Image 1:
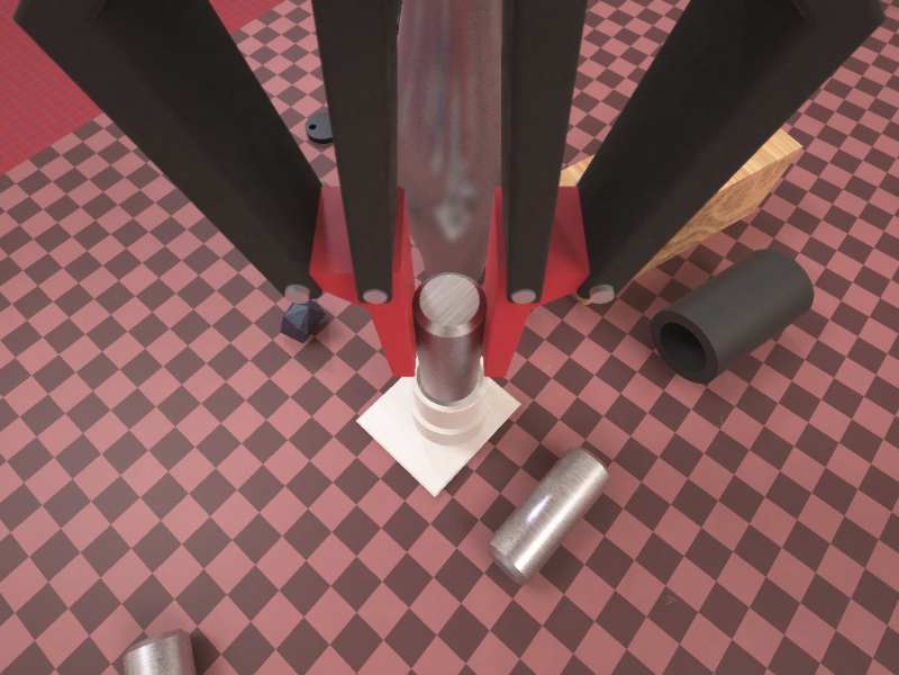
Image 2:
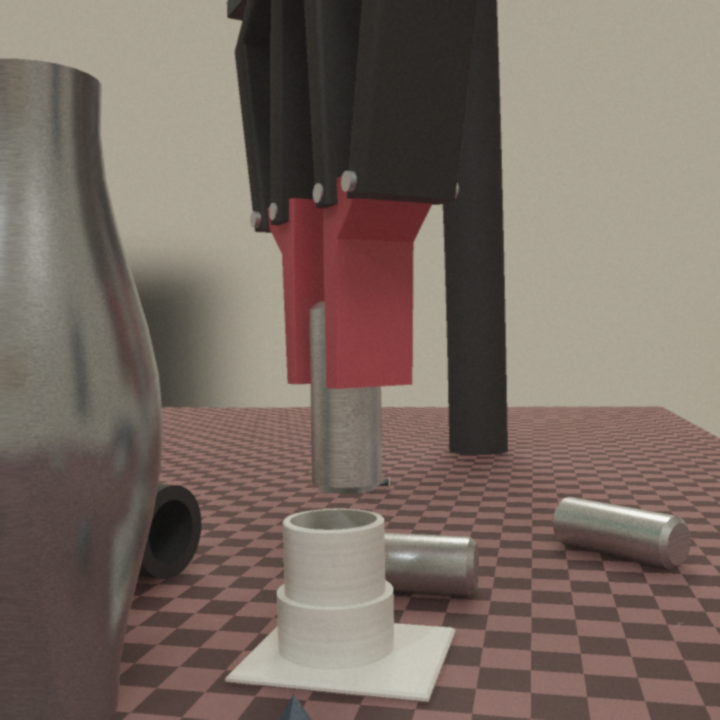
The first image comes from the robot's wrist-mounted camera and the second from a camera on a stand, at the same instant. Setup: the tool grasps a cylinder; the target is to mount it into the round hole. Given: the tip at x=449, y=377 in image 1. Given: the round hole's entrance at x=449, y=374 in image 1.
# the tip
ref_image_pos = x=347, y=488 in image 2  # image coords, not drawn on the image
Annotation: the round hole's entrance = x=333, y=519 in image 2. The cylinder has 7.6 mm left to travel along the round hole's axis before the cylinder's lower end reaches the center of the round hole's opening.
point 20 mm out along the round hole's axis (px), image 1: x=449, y=348
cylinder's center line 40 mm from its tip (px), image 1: x=449, y=317
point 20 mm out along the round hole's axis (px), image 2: x=331, y=443
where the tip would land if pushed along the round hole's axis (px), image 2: x=347, y=517
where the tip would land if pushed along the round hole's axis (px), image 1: x=449, y=385
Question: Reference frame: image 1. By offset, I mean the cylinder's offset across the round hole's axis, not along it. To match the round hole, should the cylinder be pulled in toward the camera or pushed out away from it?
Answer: Pushed out
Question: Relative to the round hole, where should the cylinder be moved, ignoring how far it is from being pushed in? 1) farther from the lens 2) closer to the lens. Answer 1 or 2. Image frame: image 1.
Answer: 1
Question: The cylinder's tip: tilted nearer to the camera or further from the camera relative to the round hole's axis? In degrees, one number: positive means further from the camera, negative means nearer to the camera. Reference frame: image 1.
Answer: 1
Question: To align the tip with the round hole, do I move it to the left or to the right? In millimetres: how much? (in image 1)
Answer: right, 0.2 mm
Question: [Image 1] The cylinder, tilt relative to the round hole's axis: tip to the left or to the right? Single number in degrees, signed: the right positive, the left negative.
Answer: 0
